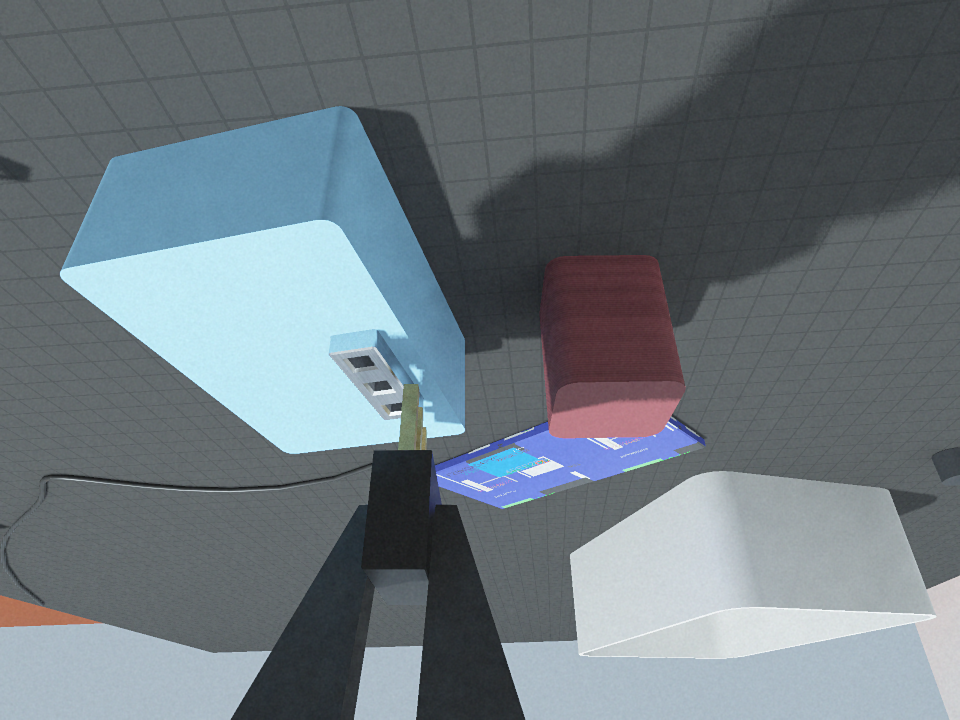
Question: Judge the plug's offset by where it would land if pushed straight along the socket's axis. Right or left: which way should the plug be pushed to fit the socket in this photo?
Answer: It should be pushed to the left.
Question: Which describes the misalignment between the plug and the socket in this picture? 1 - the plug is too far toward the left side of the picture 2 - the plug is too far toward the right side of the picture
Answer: 2
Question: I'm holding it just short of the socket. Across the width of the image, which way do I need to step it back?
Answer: To the left.
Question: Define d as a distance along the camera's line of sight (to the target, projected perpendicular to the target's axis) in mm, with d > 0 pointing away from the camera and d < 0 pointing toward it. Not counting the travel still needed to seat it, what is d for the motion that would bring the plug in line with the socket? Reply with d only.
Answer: -8.1
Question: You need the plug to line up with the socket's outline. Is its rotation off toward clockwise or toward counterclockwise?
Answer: It's off toward clockwise.
